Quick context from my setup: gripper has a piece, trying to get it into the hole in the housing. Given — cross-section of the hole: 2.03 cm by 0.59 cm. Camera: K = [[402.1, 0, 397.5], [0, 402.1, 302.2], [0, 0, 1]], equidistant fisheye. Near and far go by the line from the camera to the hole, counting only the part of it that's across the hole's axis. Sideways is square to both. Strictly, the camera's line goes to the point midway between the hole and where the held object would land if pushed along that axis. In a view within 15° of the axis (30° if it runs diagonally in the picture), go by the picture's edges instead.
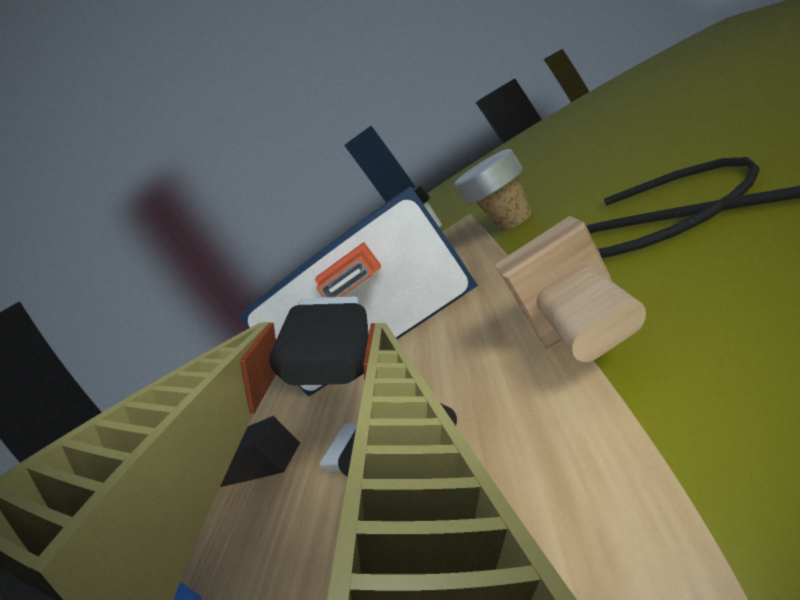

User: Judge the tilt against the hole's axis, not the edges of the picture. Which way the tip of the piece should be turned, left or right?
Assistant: It should be turned to the right.
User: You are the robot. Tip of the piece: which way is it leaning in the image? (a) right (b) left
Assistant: b
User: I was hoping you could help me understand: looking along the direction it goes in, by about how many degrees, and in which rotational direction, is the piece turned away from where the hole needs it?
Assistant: 35° clockwise
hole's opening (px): (344, 281)
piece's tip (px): (329, 305)
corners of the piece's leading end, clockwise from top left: (299, 298), (358, 296), (359, 311), (300, 313)
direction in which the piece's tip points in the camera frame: [-0.10, -0.31, 0.94]
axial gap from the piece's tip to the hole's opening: 36.4 mm
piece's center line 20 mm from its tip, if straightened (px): (320, 327)
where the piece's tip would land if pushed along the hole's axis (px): (340, 277)
